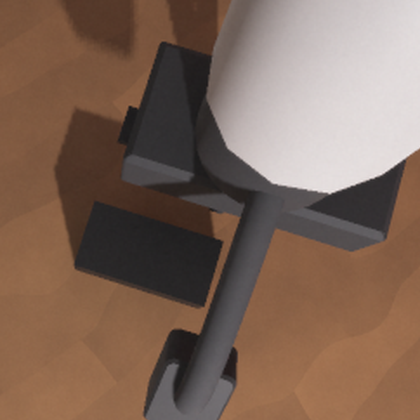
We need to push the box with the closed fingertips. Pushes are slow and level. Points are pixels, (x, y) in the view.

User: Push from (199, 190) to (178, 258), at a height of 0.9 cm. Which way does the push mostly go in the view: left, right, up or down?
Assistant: down

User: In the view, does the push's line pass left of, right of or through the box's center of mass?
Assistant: Right of it

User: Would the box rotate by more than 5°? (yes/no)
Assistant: yes
